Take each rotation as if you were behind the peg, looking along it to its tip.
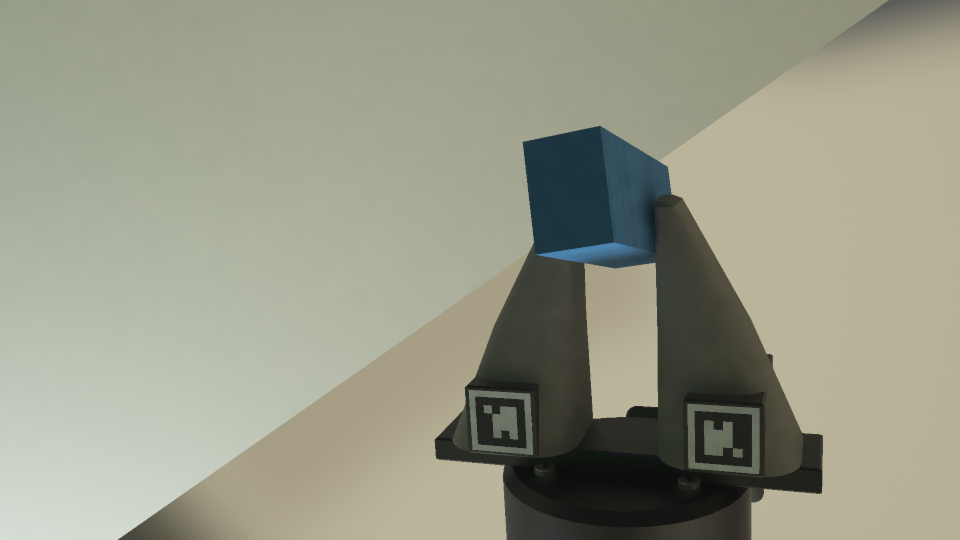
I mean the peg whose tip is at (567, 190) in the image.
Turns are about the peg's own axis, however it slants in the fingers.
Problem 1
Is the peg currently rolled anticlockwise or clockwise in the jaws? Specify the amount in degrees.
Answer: Clockwise, 9 degrees
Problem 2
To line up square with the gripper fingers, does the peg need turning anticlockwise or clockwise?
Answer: Anticlockwise
